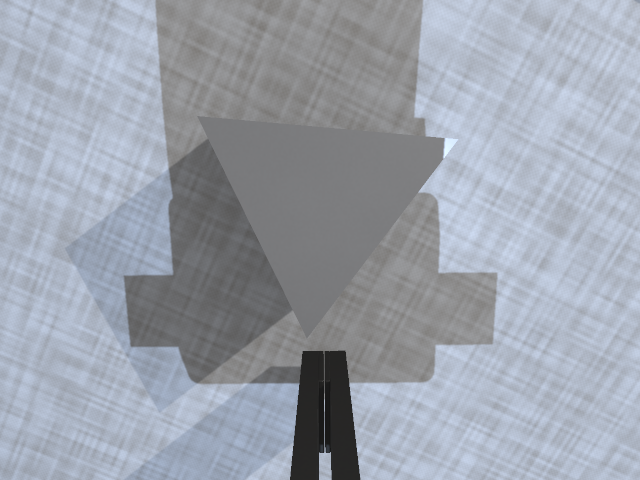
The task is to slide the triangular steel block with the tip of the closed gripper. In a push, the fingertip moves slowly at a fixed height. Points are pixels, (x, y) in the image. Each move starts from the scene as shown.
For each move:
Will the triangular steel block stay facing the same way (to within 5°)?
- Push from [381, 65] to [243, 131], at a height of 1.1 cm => No
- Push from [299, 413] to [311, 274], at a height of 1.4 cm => Yes
